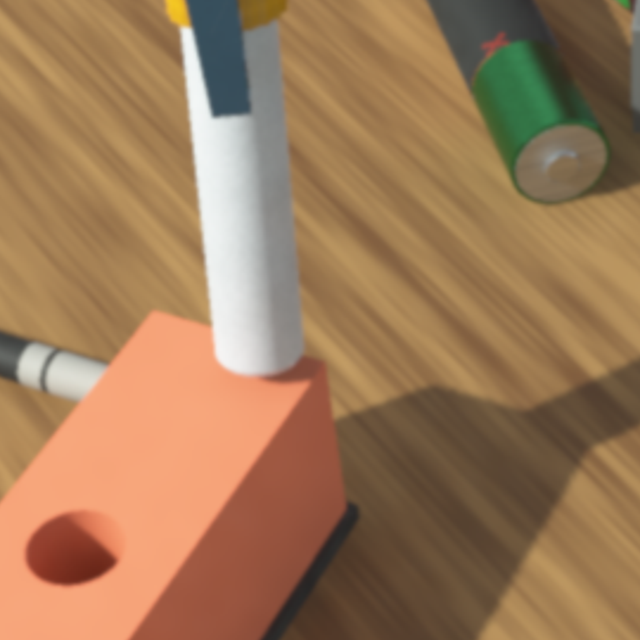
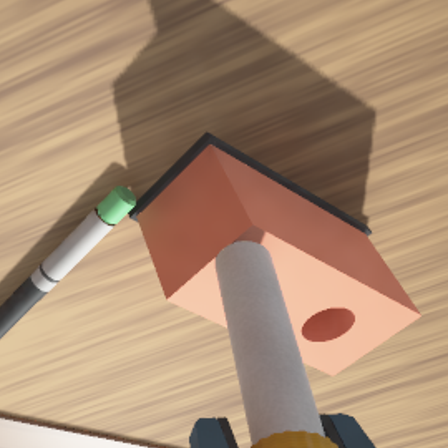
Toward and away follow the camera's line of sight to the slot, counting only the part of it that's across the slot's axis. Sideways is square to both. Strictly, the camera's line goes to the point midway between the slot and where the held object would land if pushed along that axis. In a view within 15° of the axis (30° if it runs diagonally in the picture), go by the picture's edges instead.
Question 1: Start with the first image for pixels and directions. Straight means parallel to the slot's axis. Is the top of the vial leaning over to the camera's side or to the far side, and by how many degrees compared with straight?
To the far side, 10 degrees.
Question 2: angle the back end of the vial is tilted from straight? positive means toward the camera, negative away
-10°
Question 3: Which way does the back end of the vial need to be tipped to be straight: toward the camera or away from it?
The back end needs to be tipped toward the camera.
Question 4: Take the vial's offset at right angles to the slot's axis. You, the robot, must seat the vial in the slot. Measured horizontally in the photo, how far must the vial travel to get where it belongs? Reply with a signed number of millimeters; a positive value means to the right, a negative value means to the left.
-30.3 mm
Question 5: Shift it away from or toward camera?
Toward
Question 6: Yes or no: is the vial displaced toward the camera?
No
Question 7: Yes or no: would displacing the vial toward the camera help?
Yes
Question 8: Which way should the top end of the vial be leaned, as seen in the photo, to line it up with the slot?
Left
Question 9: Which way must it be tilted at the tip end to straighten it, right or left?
right
